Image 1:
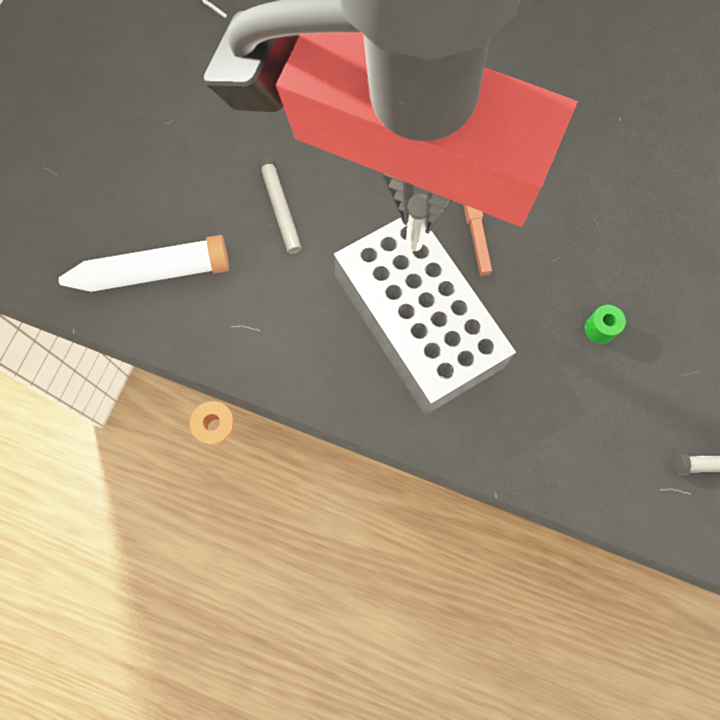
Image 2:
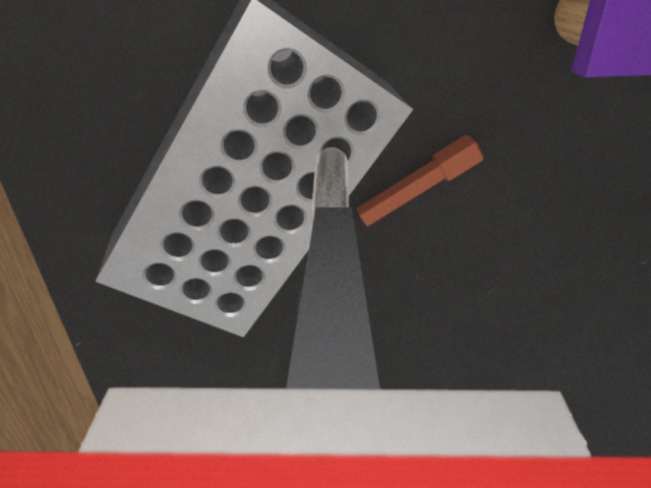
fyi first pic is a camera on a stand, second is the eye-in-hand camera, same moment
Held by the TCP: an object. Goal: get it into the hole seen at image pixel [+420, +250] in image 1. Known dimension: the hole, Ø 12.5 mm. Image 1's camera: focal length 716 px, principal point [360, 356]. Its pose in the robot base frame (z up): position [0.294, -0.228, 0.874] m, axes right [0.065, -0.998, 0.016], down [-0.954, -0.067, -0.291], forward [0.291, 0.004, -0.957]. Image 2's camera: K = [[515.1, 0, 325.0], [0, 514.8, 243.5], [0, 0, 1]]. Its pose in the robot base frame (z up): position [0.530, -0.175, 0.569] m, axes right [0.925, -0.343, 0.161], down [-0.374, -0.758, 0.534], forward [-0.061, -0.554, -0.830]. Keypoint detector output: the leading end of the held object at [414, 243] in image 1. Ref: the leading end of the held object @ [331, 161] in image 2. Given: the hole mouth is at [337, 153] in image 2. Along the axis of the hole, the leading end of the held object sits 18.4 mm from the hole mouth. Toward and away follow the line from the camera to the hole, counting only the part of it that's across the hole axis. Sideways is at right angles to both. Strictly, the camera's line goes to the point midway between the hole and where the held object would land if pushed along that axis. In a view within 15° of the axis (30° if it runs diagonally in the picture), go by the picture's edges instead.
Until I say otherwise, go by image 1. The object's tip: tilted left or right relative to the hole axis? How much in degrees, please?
1 degree right

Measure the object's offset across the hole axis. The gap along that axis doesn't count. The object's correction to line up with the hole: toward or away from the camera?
Away

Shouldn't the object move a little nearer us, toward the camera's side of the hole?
No
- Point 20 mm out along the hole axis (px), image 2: [346, 174]

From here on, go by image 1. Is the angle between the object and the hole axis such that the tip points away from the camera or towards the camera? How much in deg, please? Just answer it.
10 degrees away

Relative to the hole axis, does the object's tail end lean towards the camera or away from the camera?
Towards
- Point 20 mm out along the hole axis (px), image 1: [423, 238]
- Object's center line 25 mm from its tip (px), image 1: [415, 233]
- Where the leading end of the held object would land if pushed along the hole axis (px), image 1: [412, 254]
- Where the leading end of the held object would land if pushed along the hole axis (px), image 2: [323, 143]
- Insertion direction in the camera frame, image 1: [-0.02, 0.29, 0.96]
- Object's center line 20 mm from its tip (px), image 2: [330, 185]

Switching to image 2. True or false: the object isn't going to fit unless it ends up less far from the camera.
False

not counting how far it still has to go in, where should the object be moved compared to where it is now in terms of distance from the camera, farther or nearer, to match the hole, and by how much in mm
farther, 6.8 mm
